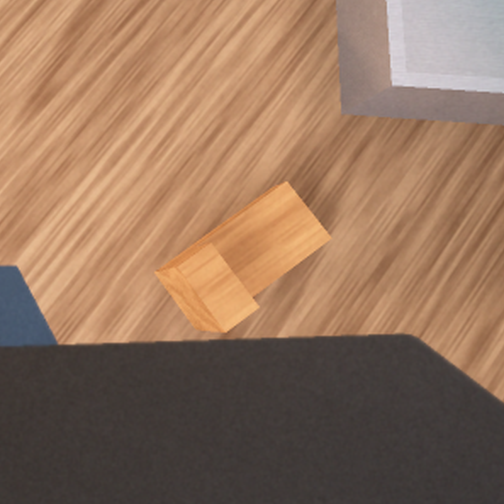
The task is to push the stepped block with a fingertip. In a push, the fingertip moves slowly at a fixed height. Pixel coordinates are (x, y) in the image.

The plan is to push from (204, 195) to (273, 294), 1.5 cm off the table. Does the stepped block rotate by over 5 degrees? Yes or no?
Yes
